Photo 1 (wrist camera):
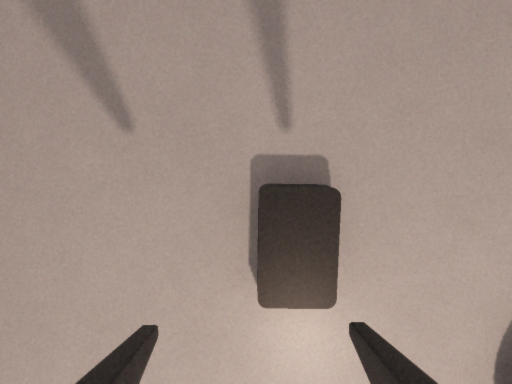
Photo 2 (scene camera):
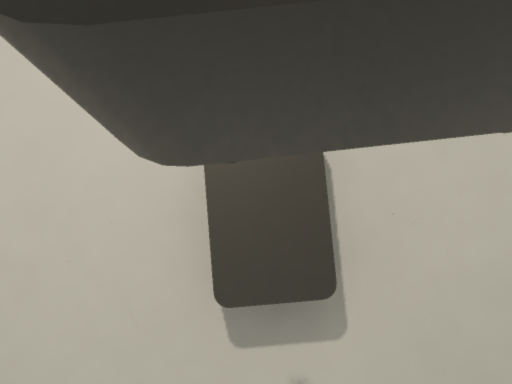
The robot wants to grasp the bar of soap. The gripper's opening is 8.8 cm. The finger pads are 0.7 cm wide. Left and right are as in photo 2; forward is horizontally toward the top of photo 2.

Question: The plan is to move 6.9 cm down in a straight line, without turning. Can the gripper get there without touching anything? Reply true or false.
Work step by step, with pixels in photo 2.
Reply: Path of the gripper's tip: [367, 137] to [338, 170]
Height above the table: 11.3 cm to 4.4 cm
Nothing is in the way.
Answer: true
